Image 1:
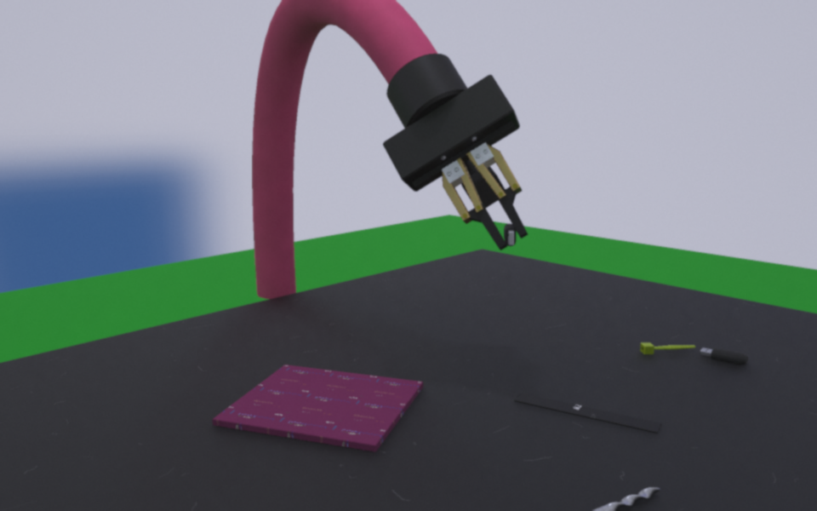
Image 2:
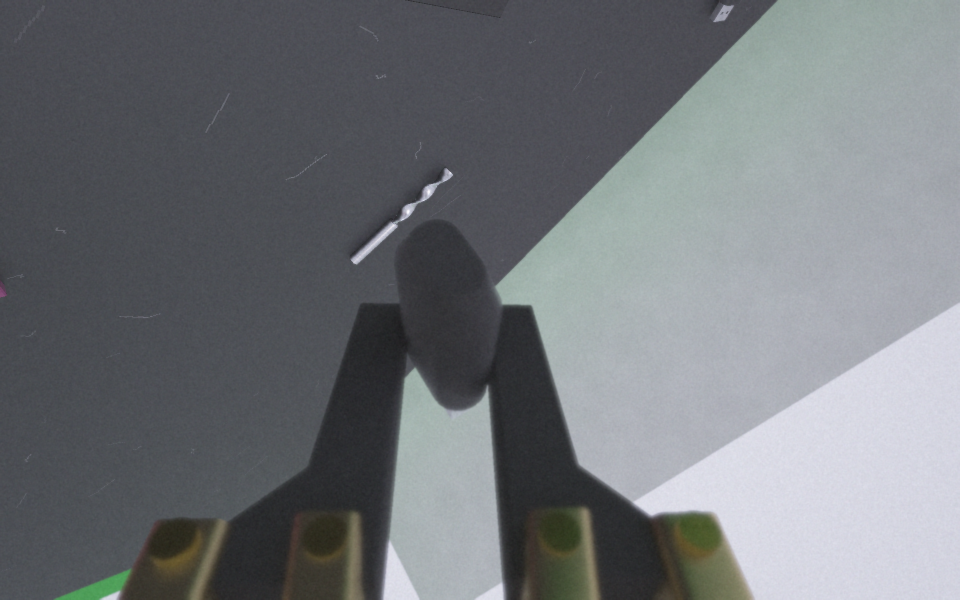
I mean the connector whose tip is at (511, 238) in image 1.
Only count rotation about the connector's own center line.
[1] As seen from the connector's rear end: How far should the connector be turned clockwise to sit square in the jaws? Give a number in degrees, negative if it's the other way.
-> 31

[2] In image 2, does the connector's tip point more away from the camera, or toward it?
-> Away

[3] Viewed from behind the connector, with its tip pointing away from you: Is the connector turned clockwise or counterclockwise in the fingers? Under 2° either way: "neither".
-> Counterclockwise

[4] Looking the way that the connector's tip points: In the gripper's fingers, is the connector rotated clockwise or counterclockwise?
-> Counterclockwise

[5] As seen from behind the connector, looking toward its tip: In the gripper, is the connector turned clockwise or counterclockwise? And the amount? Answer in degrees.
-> Counterclockwise, 31°
